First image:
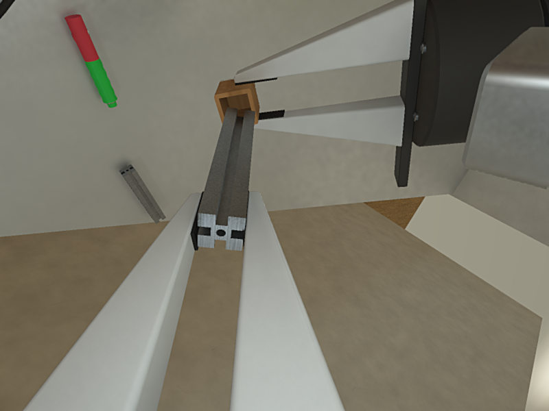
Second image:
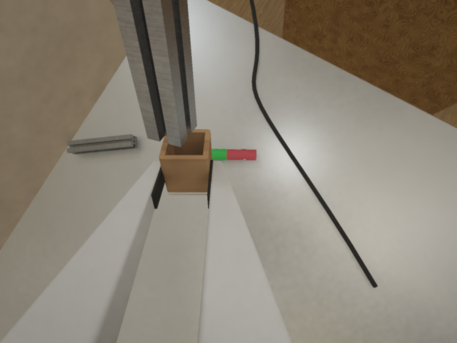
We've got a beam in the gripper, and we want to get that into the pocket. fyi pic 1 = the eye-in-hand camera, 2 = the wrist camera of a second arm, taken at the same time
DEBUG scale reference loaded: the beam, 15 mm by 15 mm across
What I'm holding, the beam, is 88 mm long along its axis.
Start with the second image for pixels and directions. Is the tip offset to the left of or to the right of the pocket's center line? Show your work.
Tip at (173, 131), pocket at (186, 143)
Gap along the axis ≈ 7.2 mm
Pushed straight in, it lands at (175, 145)
Its miss has a component of 10.7 px to the left
Scale that way ≈ 2.32 px/mm
Offset = 10.7 / 2.32 = 4.6 mm
Answer: Left
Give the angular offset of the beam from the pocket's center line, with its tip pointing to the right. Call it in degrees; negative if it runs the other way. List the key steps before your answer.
Tip at (173, 131)
30 mm back along its center line: (161, 59)
If it were straight, that would be at (159, 58)
The difference has a component of 1.7 px to the right
At about 3.06 px/mm, that's 1.7 / 3.06 = 0.6 mm
Its back end leans asin(0.6 / 30) = 1° that way, so its tip points to the left
Answer: -1
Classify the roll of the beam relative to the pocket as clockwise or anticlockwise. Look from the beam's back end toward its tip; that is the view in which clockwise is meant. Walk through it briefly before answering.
Across its tip, its midline runs from (157, 127) to (189, 136)
Matched to the pocket, that would run from (154, 131) to (191, 132)
So it's rolled about 19° clockwise
Answer: Clockwise
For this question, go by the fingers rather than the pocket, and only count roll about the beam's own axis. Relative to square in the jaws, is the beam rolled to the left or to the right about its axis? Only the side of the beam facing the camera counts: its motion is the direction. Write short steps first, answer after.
Across its tip, its midline runs from (157, 127) to (189, 136)
Square in the fingers, that would run from (155, 129) to (190, 134)
So it's rolled about 10° to the left
Answer: Left
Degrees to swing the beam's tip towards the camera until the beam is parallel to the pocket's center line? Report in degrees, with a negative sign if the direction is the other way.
1
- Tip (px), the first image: (240, 122)
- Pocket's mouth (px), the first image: (236, 109)
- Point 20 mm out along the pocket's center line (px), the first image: (233, 125)
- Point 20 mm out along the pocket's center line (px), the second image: (180, 102)
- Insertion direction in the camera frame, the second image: [0.00, 0.71, 0.71]
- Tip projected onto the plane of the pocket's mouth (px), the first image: (241, 116)
